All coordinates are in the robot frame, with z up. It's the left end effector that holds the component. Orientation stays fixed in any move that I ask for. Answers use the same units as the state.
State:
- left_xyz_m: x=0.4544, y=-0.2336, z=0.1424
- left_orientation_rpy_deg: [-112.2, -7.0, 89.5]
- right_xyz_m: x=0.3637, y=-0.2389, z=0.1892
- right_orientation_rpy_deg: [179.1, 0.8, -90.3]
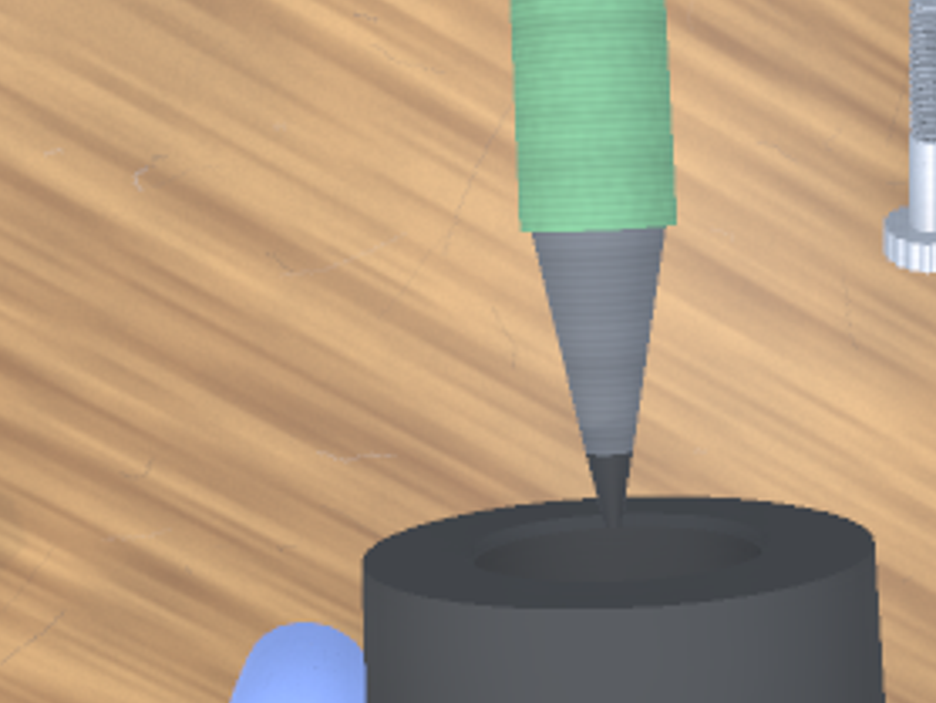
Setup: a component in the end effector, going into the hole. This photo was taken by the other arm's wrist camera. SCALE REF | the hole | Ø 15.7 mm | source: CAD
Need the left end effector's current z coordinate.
0.1424 m
